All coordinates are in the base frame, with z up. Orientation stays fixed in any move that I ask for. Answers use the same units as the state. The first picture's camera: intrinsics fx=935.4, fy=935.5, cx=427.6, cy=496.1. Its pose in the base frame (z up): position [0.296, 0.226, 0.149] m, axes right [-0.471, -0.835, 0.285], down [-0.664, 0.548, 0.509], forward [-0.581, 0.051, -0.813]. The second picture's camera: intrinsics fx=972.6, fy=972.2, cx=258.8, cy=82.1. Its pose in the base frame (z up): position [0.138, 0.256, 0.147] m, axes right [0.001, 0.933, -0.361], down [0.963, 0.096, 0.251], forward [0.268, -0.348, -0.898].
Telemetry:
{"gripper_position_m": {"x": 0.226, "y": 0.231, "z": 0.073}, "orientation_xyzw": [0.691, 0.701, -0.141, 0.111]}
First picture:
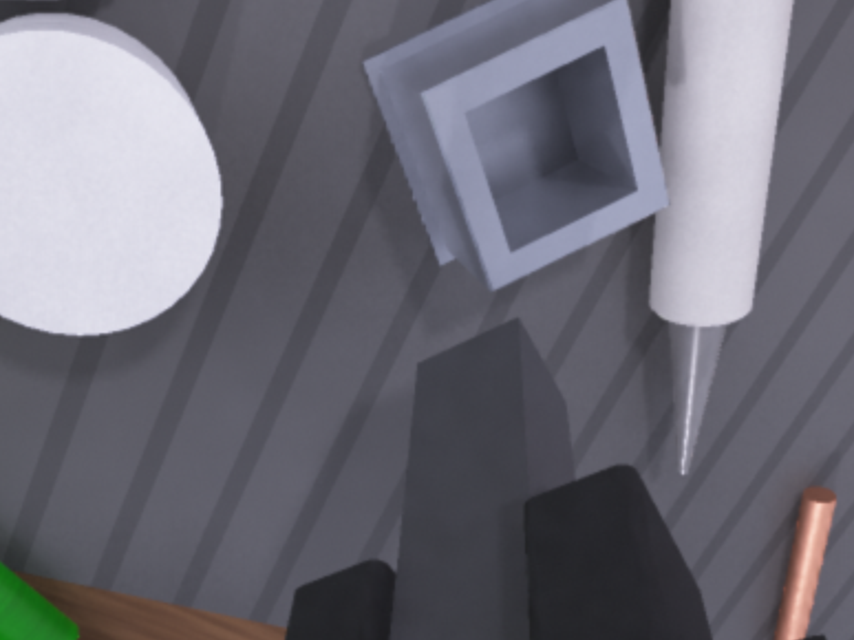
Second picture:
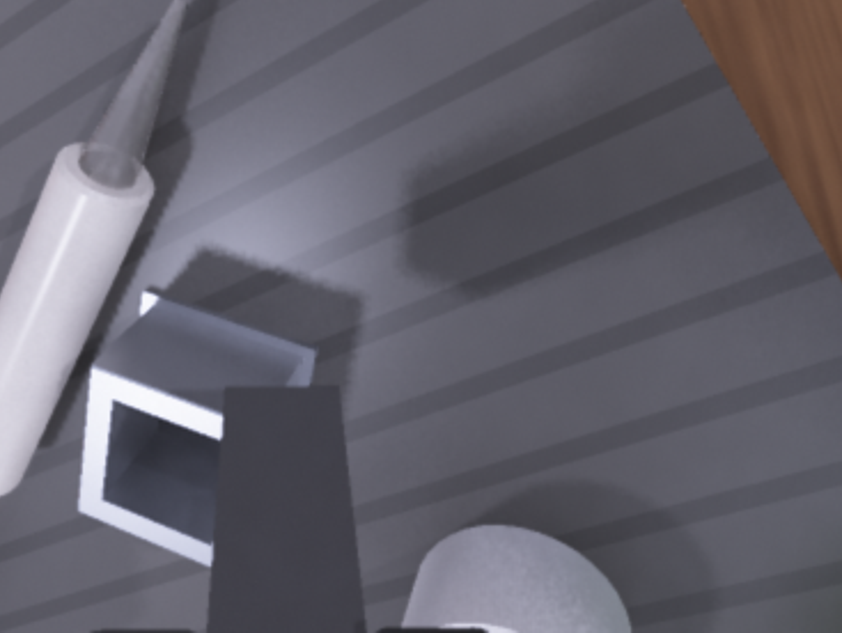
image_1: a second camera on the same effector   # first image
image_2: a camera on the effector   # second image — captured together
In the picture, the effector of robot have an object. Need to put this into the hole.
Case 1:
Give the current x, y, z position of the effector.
{"x": 0.226, "y": 0.231, "z": 0.073}

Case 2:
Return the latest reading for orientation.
[0.691, 0.701, -0.141, 0.111]

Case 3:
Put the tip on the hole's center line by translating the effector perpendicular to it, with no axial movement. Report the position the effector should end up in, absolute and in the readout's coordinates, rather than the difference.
{"x": 0.246, "y": 0.207, "z": 0.073}
